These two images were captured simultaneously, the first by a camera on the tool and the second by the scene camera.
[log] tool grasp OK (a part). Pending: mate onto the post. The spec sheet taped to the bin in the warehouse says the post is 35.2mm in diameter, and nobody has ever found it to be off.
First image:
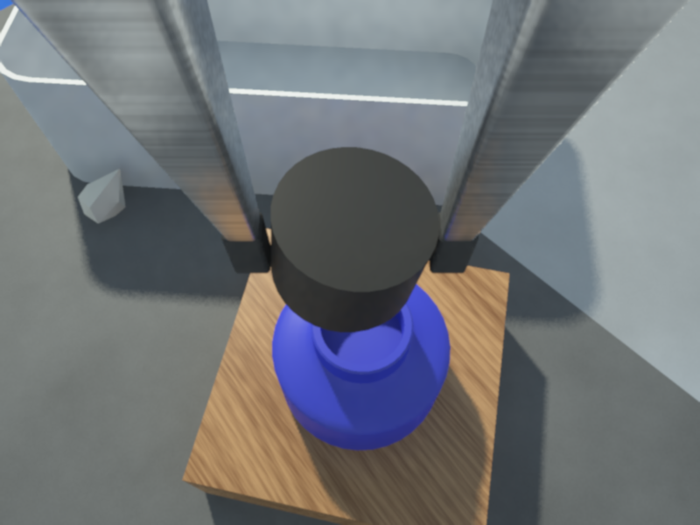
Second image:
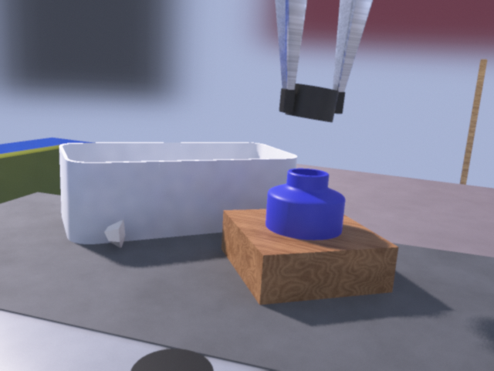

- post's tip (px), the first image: [362, 323]
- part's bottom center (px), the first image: [344, 264]
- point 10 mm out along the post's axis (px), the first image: [362, 311]
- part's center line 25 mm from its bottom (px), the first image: [356, 215]
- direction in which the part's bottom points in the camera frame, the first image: [-0.12, 0.46, 0.88]
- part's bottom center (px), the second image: [308, 118]
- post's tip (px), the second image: [308, 172]
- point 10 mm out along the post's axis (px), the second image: [309, 160]
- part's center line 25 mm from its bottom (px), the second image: [314, 87]
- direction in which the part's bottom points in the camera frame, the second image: [-0.17, 0.97, 0.17]
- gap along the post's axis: 45.4 mm
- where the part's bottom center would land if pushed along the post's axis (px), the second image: [303, 172]
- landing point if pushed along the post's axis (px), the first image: [345, 326]

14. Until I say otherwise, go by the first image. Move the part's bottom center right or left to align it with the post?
right

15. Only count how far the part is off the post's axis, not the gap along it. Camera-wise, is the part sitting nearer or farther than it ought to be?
nearer

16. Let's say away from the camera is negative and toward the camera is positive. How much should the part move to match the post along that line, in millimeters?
-1.3 mm

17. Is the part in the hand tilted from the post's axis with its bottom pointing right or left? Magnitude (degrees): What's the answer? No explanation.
left, 7 degrees

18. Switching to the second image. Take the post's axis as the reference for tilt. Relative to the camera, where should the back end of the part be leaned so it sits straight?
Toward the camera

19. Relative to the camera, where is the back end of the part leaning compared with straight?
Away from the camera
